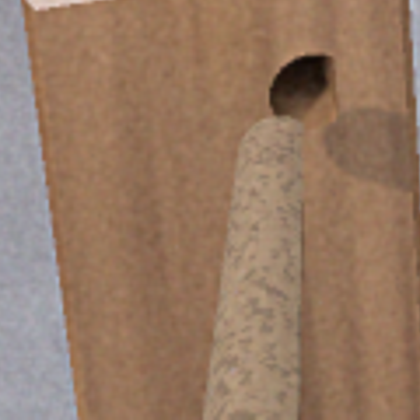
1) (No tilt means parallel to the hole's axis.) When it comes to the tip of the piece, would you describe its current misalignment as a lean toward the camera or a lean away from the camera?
Away
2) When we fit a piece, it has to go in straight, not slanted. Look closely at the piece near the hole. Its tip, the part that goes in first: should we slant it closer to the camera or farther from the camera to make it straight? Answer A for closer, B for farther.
A
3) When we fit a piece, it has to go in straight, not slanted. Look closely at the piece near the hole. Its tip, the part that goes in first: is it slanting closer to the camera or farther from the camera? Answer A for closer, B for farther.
B
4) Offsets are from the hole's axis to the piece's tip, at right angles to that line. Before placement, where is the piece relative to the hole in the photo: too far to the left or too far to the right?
It's too far to the left.
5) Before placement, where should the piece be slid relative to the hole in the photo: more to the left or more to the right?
It should be slid more to the right.
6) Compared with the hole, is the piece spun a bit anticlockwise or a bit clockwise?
clockwise
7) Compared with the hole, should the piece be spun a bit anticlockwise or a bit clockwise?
anticlockwise
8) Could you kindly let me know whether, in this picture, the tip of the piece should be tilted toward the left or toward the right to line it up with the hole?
The tip should be tilted toward the left.
